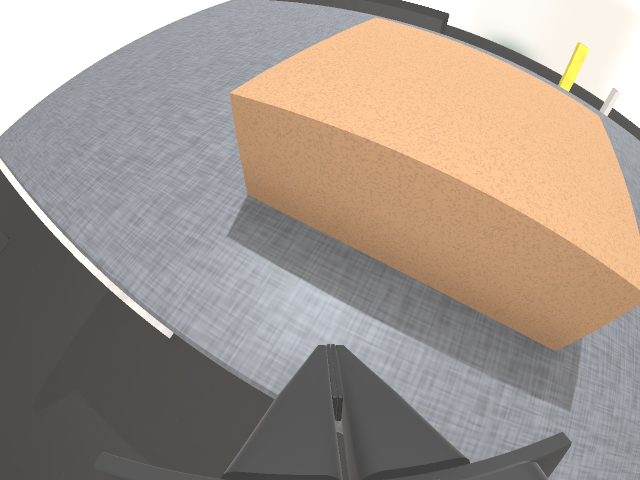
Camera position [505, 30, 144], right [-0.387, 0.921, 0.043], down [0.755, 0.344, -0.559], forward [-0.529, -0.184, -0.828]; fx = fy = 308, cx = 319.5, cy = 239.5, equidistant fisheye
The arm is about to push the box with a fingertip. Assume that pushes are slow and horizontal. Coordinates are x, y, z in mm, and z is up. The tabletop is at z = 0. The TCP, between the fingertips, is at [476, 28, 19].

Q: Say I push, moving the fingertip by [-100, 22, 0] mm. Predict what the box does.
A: It slides along with almost no turn.

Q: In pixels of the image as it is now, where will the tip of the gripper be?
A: [429, 204]

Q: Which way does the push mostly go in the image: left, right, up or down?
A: up

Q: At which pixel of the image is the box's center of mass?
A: [464, 138]

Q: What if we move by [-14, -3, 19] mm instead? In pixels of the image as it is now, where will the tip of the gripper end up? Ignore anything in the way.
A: [339, 307]
